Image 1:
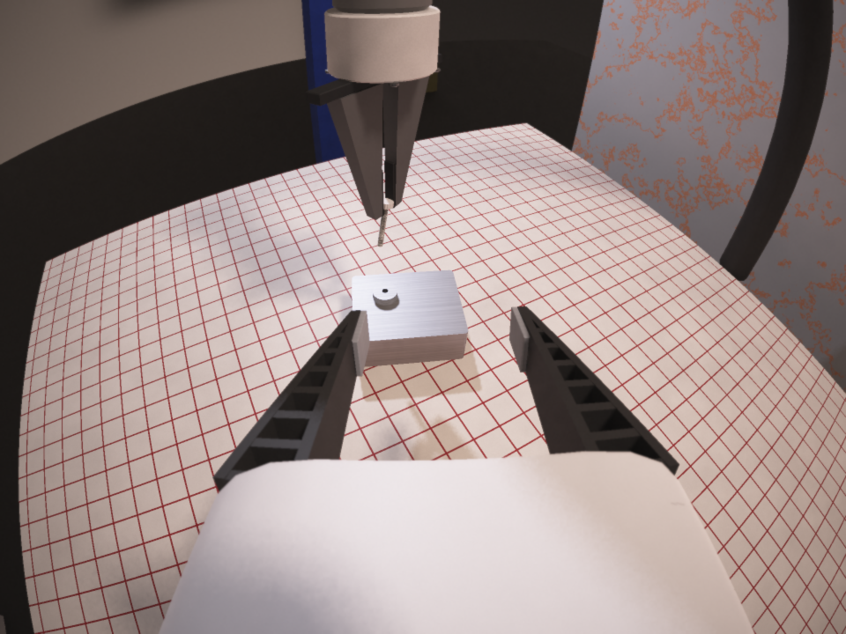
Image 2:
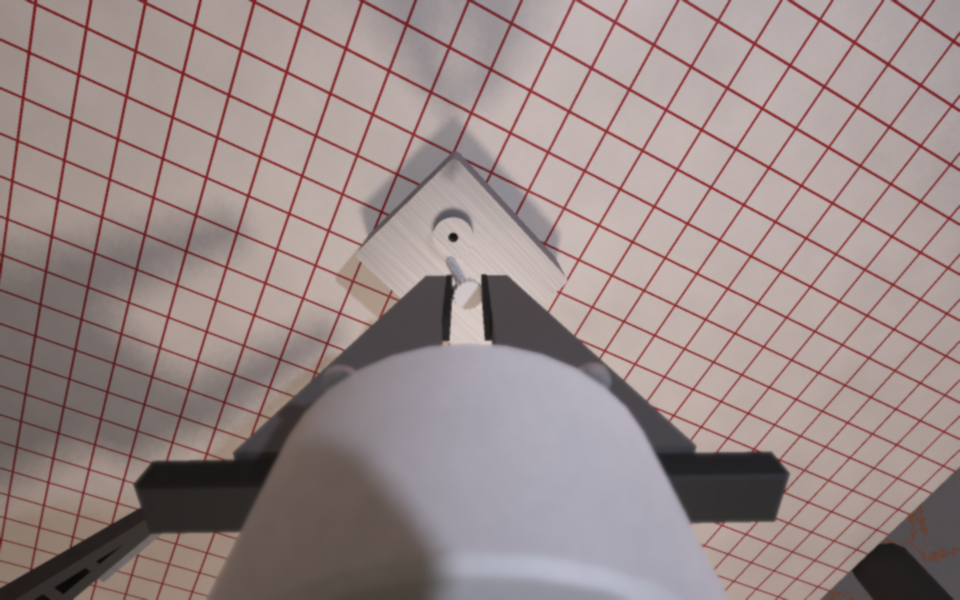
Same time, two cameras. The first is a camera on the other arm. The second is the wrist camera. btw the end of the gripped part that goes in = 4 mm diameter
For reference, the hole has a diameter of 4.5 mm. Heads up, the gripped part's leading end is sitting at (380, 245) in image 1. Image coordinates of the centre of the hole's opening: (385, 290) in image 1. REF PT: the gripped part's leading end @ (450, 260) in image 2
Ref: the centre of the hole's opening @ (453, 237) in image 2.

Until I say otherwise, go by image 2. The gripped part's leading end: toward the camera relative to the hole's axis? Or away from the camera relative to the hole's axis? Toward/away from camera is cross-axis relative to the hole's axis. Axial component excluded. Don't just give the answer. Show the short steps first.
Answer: Image 2: tip at (450, 260), hole at (453, 237)
Image 1: tip at (380, 245), hole at (385, 290)
Let g be the gap along the axis, d the offset away from image 2's camera, and s the offset to the right in image 2
s ≈ -0.4 mm
In image 2 it looks 8.6 mm out along the axis: 0.28 g + 0.96 d = 8.6
In image 1 it looks 30.1 mm out along the axis: 0.71 g - 0.51 d + 0.48 s = 30.1
Solving: g = 40.6 mm, d = -2.9 mm
Answer: toward

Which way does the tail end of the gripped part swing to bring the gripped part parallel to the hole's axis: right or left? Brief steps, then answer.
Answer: Tip at (450, 260)
30 mm back along its center line: (466, 292)
If it were straight, that would be at (447, 291)
The difference has a component of 19.6 px right
At about 3.19 px/mm, that's 19.6 / 3.19 = 6.1 mm
Its tail end leans asin(6.1 / 30) = 12° that way, so its tip points left
Answer: left

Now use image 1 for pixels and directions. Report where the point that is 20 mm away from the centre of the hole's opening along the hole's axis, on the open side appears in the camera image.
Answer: (384, 270)

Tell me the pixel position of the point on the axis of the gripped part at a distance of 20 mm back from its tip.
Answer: (383, 218)

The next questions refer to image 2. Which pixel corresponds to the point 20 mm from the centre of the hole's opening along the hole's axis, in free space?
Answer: (452, 251)

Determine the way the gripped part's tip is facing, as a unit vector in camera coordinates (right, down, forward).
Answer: [-0.23, -0.40, 0.89]

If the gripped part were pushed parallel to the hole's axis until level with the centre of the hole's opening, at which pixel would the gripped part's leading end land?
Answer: (452, 231)

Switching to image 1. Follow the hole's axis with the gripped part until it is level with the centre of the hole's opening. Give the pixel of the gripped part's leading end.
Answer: (382, 289)
